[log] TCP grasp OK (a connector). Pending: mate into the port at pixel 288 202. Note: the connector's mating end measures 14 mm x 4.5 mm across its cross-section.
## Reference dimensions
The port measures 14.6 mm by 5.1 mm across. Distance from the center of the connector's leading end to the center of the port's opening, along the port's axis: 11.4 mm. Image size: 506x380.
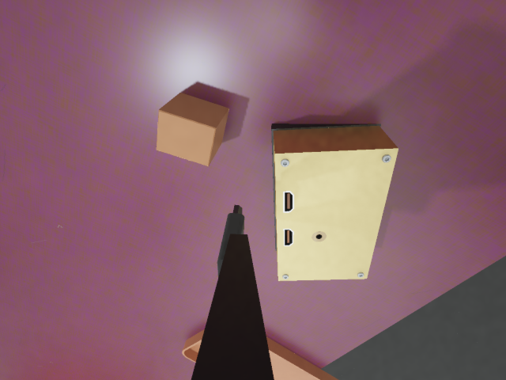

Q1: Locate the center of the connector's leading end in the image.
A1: [238, 213]

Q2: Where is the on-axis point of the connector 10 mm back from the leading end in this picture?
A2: [235, 226]

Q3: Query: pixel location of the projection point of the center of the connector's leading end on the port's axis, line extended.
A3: [290, 214]

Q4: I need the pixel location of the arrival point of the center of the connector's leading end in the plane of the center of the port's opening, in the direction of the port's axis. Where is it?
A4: [239, 201]

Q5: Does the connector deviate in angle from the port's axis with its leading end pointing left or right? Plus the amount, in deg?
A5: Right, 4 deg

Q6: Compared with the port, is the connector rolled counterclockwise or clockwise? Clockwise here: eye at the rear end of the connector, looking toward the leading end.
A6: Clockwise

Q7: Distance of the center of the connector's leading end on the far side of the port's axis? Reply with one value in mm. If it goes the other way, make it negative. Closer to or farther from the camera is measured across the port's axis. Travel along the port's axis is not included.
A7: 0

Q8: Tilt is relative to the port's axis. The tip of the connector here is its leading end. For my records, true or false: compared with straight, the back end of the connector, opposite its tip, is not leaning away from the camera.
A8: False
